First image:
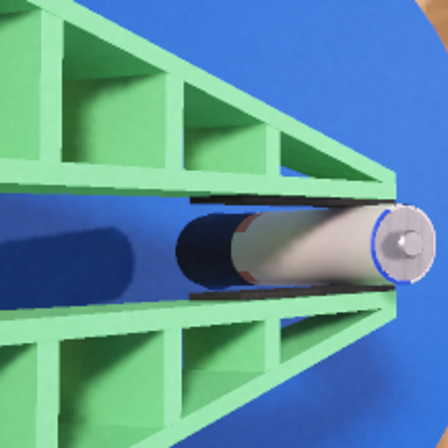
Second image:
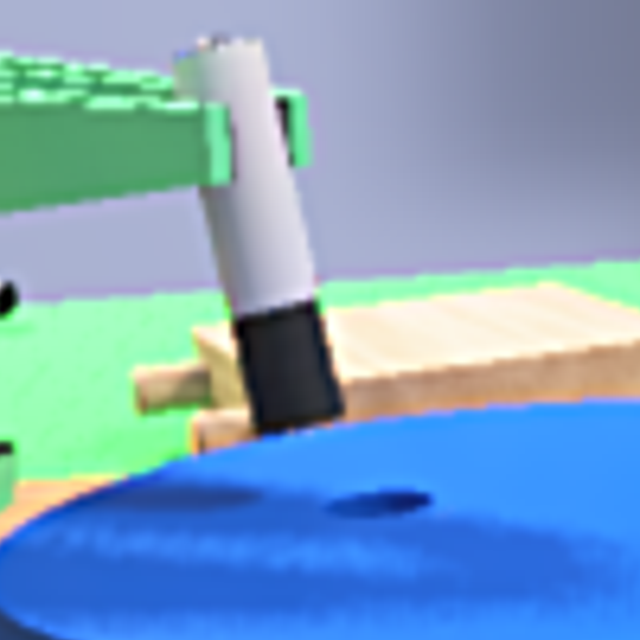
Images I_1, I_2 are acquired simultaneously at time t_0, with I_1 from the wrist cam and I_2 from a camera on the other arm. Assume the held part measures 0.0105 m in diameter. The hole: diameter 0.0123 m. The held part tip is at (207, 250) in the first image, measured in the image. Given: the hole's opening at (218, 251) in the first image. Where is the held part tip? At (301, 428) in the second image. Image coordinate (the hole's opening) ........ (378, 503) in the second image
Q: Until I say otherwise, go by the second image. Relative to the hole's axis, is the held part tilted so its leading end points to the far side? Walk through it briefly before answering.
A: If it were straight, the held part would be seen about 79° from end-on
It's seen about 86° from end-on
Its back end leans 86 - 79 = 7° to the far side, so its leading end points to the near side
Answer: no
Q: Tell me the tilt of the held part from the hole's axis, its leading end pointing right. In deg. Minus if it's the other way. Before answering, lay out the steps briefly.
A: Leading end at (301, 428)
30 mm back along its center line: (242, 168)
If it were straight, that would be at (284, 162)
The difference has a component of 43.9 px left
At about 9.03 px/mm, that's 43.9 / 9.03 = 4.9 mm
Its back end leans asin(4.9 / 30) = 9° that way, so its leading end points right
Answer: 9
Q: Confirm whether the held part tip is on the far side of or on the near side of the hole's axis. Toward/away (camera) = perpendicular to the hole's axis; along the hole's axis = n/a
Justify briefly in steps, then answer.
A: The second image: leading end at (301, 428), hole at (378, 503)
The first image: leading end at (207, 250), hole at (218, 251)
Let g be the gap along the axis, d the offset away from the second image's camera, and s the offset to the right in the second image
s ≈ -8.0 mm
In the second image it looks 9.1 mm out along the axis: 0.97 g + 0.23 d = 9.1
In the first image it looks -0.1 mm across the axis (down is positive): -0.83 d - 0.55 s = -0.1
Solving: g = 8.1 mm, d = 5.4 mm
Answer: far side
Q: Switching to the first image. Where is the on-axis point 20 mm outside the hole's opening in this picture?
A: (318, 249)
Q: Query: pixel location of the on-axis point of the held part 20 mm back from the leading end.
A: (291, 248)
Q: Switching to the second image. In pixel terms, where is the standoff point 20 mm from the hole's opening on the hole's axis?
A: (367, 324)
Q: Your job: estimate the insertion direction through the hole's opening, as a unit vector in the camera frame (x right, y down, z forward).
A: [0.06, 1.00, 0.03]
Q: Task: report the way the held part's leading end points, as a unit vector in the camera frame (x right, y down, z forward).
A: [0.24, 0.97, -0.06]
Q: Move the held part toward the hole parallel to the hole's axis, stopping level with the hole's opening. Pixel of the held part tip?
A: (305, 499)
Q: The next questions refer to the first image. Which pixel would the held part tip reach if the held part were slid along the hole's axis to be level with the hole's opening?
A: (167, 251)
